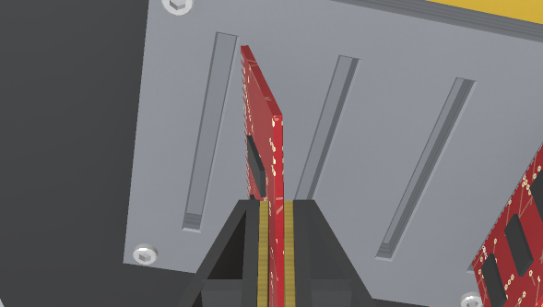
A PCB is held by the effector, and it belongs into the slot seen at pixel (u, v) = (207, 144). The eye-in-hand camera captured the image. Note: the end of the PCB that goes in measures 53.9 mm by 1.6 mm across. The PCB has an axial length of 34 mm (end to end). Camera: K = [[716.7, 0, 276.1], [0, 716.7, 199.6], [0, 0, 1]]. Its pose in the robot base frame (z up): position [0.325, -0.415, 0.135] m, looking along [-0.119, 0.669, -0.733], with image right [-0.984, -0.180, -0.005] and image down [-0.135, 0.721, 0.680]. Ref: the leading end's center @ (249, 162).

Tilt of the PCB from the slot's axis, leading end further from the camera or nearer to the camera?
further
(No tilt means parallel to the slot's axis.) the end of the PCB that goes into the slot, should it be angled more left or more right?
right
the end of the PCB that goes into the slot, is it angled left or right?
left
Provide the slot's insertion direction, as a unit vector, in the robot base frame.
[0.00, 0.00, -1.00]
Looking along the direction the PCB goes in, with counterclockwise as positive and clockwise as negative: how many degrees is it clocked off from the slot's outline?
12°
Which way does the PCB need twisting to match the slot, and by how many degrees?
Clockwise, 12°
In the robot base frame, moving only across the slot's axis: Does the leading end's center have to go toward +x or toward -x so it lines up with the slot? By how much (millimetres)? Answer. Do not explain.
+x, 9.6 mm
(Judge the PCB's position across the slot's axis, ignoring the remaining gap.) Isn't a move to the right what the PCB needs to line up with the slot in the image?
No
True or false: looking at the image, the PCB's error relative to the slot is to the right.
True
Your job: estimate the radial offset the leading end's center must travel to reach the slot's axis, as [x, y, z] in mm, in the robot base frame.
[9.6, 0.8, 0.0]
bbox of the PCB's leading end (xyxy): [240, 48, 256, 258]
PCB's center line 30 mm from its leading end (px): (276, 239)
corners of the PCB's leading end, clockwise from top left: (240, 48), (248, 48), (256, 257), (250, 258)
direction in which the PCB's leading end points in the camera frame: [-0.20, -0.52, 0.83]
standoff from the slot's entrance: 5.3 mm
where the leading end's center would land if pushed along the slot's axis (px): (250, 147)
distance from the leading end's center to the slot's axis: 9.6 mm
